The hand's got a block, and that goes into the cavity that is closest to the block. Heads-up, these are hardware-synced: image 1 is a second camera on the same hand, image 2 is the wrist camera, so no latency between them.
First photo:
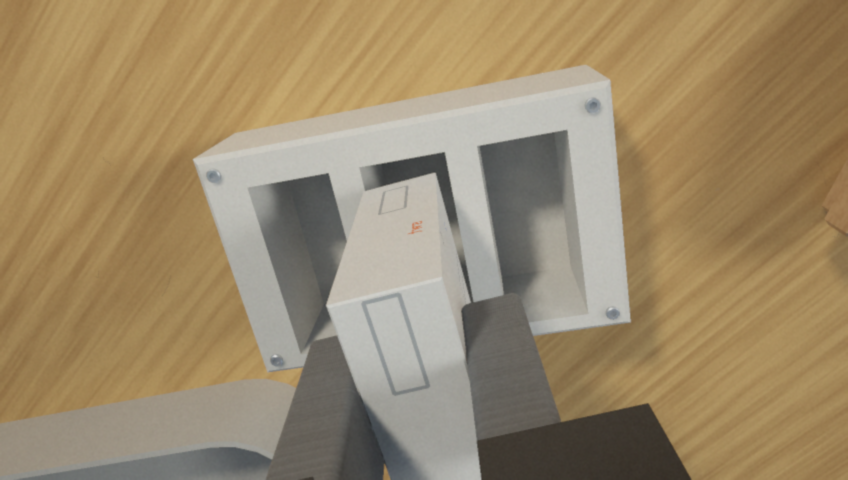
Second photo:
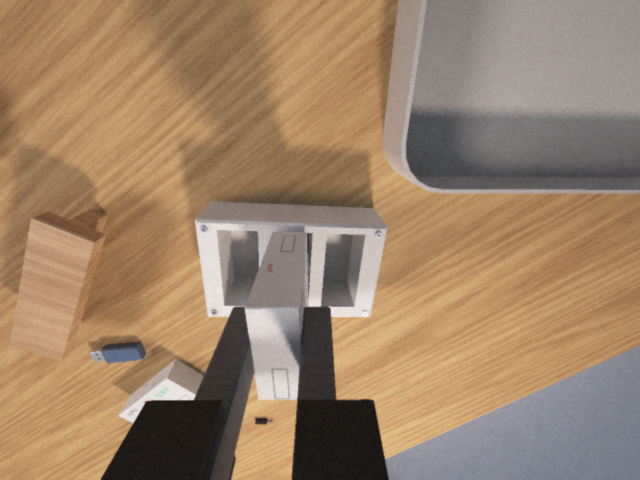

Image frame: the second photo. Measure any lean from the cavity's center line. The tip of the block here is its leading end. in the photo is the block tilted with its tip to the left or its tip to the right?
right
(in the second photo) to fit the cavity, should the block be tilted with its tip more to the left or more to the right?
left
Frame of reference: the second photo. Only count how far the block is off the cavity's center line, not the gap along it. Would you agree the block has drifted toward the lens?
Yes
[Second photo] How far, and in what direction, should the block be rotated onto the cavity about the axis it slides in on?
3.9 degrees clockwise
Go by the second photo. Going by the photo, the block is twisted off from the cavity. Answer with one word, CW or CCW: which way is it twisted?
CCW
